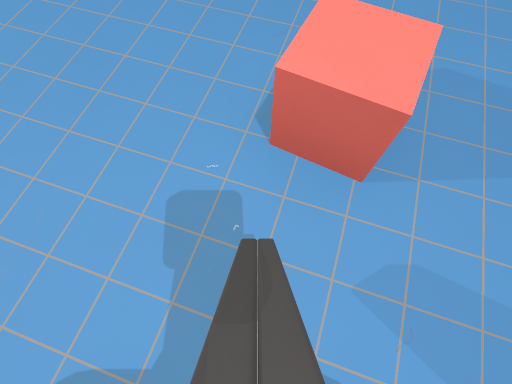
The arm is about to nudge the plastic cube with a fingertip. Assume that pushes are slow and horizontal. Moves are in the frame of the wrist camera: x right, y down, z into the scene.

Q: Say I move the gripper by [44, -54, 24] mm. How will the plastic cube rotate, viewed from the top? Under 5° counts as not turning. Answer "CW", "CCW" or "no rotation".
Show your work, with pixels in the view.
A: The push goes from [257, 257] to [358, 119].
In the view, it goes mostly up.
The center of mass is at [344, 93]. Projected to the push's height, it's at [349, 79].
The push's line passes right of the center of mass.
Pushing up, right of the center of mass, turns it counterclockwise.
Answer: CCW

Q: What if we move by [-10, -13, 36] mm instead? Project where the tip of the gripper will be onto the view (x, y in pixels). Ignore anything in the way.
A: [236, 211]
